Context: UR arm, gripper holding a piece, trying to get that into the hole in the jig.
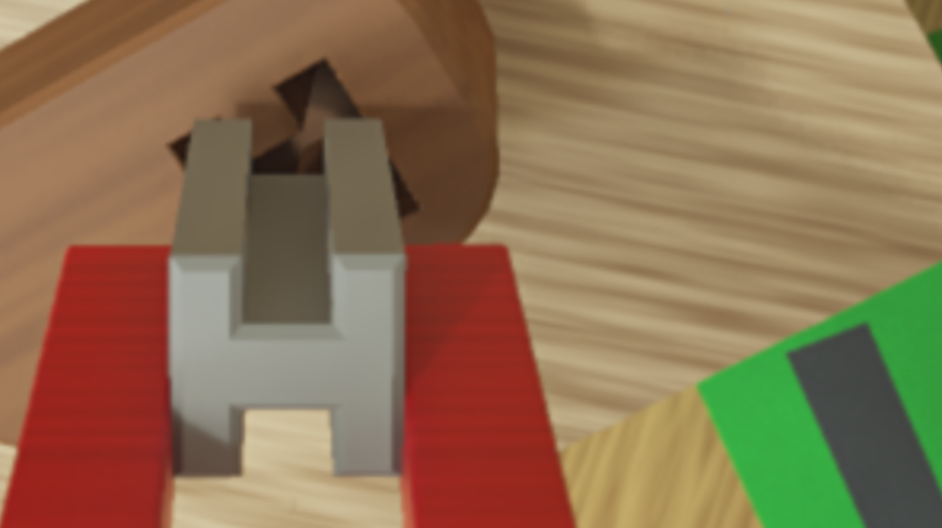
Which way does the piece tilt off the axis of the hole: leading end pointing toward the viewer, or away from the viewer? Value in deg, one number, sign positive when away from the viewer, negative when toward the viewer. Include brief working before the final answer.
If it were straight, the piece would be seen about 24° from end-on
It's seen about 16° from end-on
Its back end leans 24 - 16 = 8° toward the viewer, so its leading end points away from the viewer
Answer: +8
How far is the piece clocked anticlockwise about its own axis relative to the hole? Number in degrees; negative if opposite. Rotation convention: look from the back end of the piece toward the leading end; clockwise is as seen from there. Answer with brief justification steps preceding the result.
Across its leading end, its midline runs from (205, 206) to (369, 206)
Matched to the hole, that would run from (217, 247) to (358, 165)
So it's rolled about 31° clockwise
Answer: -31
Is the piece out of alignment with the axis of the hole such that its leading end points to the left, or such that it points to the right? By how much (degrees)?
Left, 3 degrees
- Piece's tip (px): (287, 206)
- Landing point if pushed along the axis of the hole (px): (293, 179)
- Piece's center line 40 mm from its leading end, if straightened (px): (239, 431)
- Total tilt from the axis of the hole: 8 degrees
